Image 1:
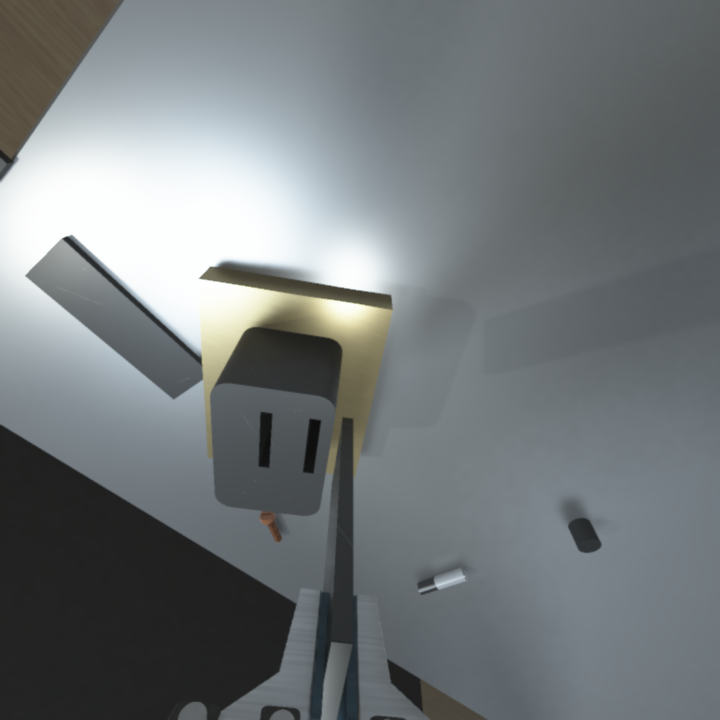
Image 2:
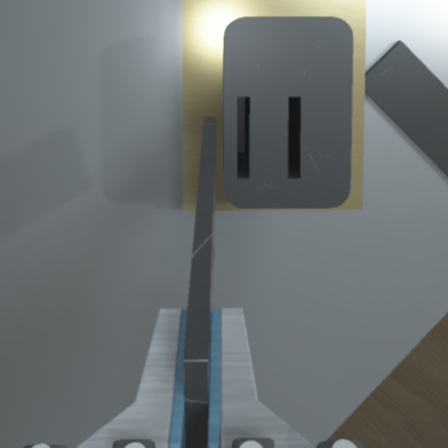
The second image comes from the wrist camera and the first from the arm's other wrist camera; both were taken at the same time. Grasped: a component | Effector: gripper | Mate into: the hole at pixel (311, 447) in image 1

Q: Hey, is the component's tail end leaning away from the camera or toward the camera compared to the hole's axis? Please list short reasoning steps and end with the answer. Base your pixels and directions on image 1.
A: Tip at (342, 451)
50 mm back along its center line: (338, 534)
If it were straight, that would be at (332, 561)
The difference has a component of 23.3 px toward the camera
At about 1.82 px/mm, that's 23.3 / 1.82 = 12.8 mm
Its tail end leans asin(12.8 / 50) = 15° that way, so its tip points away from the camera
So: toward

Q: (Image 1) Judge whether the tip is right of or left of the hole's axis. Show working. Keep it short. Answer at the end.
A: Tip at (342, 451), hole at (311, 447)
Gap along the axis ≈ 5.3 mm
Pushed straight in, it lands at (342, 443)
Its miss has a component of 30.5 px right
Scale that way ≈ 2.23 px/mm
Offset = 30.5 / 2.23 = 13.7 mm
So: right

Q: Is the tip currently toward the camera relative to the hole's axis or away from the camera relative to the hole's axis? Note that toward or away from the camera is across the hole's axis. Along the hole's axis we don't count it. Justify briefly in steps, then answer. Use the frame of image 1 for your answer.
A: Image 1: tip at (342, 451), hole at (311, 447)
Image 2: tip at (210, 154), hole at (243, 137)
Let g be the gap along the axis, d the offset away from image 1's camera, and s the offset to the right in image 1
s ≈ 13.6 mm
In image 1 it looks -0.1 mm out along the axis: 0.71 g + 0.7 d - 0.04 s = -0.1
In image 2 it looks 3.6 mm out along the axis: 0.24 g - 0.95 d - 0.17 s = 3.6
Solving: g = 5.4 mm, d = -4.9 mm
So: toward

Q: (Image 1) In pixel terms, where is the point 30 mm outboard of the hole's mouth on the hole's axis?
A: (302, 503)

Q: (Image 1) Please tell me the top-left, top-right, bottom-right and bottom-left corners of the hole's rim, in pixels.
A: (309, 418), (321, 420), (313, 473), (302, 472)

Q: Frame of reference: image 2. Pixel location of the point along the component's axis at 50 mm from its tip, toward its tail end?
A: (205, 243)

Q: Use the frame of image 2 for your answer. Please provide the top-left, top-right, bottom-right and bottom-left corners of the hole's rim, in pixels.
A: (237, 96), (250, 96), (249, 178), (237, 178)

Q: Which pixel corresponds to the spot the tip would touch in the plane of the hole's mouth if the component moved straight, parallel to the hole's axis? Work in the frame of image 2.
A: (210, 150)

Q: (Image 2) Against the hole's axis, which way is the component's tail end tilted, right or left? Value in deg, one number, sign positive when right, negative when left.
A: 0
